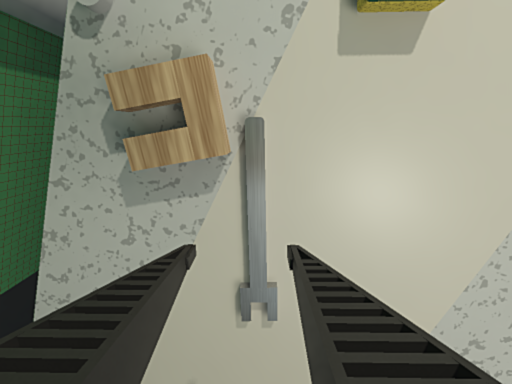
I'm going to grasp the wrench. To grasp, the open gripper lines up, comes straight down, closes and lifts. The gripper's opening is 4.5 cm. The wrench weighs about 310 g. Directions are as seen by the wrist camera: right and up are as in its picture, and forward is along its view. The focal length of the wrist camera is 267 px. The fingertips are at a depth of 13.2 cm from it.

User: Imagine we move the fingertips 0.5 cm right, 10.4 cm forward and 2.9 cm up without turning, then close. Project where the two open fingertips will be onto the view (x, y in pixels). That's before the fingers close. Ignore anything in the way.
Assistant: [228, 192] and [279, 192]

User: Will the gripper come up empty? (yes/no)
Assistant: yes

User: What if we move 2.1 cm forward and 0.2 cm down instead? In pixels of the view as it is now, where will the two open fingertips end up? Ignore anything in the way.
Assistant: [204, 244] and [282, 245]

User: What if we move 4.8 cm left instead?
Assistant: [99, 249] and [189, 250]

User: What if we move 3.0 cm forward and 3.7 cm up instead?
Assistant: [207, 178] and [281, 178]
